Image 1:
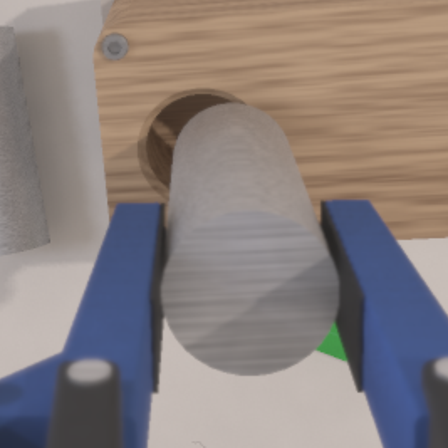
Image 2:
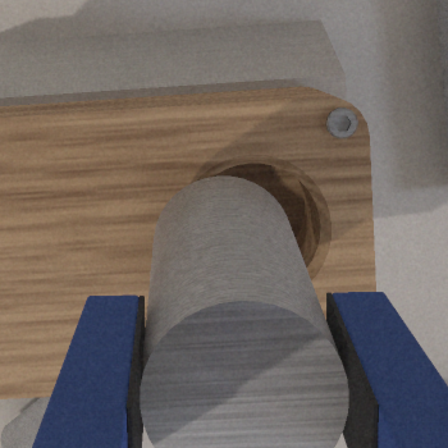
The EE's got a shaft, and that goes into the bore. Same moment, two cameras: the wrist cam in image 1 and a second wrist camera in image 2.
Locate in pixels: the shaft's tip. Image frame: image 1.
(231, 160)
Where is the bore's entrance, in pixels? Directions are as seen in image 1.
(202, 150)
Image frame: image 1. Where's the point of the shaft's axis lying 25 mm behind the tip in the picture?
(236, 195)
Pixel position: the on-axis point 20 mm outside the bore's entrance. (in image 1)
(203, 183)
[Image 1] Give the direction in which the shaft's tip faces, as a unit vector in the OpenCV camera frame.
[0.05, -0.21, 0.98]
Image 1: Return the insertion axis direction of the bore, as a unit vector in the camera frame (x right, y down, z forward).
[0.04, -0.30, 0.95]
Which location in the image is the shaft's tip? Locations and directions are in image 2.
(222, 243)
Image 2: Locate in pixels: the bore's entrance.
(254, 230)
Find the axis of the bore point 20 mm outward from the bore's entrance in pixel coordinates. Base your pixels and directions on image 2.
(261, 250)
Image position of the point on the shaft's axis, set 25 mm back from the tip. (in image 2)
(228, 284)
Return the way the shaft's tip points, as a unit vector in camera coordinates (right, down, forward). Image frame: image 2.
[0.05, -0.21, 0.98]
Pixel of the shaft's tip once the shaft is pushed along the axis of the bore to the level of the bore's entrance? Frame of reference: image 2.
(221, 235)
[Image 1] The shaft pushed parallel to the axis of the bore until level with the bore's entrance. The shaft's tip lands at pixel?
(230, 147)
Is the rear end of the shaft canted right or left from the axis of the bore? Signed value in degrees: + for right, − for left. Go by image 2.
0
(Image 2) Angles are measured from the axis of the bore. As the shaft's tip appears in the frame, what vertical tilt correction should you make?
Tip tilted down
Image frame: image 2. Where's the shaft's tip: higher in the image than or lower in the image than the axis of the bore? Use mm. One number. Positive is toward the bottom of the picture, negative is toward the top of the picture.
0.9
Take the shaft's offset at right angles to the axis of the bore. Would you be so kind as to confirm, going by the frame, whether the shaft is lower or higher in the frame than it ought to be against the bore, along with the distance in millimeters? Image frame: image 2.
Lower, 0.9 mm
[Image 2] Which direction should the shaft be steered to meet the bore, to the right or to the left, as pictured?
It should be steered to the right.
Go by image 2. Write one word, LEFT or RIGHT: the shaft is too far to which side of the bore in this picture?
LEFT
